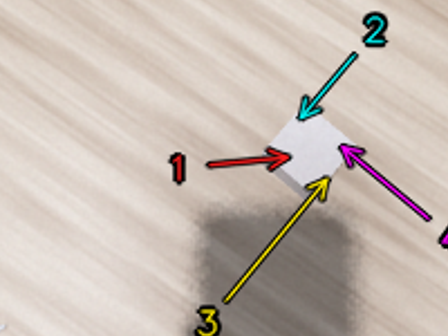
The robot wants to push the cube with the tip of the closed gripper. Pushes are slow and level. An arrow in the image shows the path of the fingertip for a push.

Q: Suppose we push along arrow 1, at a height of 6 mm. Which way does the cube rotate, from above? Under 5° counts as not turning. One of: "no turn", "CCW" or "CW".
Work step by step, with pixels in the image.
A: The push goes from (209, 165) to (287, 157).
In the image, it goes mostly right.
The center of mass is at (306, 154).
The push's line passes through the center of mass.
Pushing right, through the center of mass, slides it with almost no turn.
Answer: no turn
